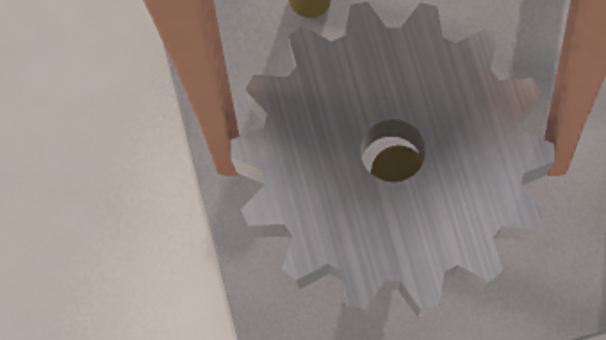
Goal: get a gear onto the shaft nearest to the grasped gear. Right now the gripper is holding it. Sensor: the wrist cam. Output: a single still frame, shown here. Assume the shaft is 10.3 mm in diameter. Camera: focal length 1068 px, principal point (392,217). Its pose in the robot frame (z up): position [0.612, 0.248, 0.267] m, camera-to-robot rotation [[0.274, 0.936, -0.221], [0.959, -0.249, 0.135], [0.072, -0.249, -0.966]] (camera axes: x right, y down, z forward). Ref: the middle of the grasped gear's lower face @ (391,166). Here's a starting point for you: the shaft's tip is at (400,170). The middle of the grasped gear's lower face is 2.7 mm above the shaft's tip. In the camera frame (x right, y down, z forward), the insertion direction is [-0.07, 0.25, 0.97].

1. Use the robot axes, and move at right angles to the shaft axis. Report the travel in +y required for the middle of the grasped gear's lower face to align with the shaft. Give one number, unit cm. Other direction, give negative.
+0.17
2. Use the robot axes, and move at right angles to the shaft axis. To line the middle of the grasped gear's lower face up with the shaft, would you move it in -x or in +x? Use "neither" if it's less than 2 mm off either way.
neither
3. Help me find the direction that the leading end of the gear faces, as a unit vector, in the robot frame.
[-0.02, 0.05, -1.00]
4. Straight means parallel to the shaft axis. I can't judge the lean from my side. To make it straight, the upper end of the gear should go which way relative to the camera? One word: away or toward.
away
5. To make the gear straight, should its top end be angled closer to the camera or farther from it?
It should be angled farther from the camera.
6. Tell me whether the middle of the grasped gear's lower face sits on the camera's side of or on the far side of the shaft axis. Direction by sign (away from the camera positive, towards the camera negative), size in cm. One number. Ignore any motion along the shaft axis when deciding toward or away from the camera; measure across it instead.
-0.05
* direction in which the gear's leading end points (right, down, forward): [-0.03, 0.22, 0.98]
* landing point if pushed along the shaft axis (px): (390,170)
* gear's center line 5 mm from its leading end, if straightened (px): (393,157)
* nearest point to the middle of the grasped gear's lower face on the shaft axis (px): (401,166)
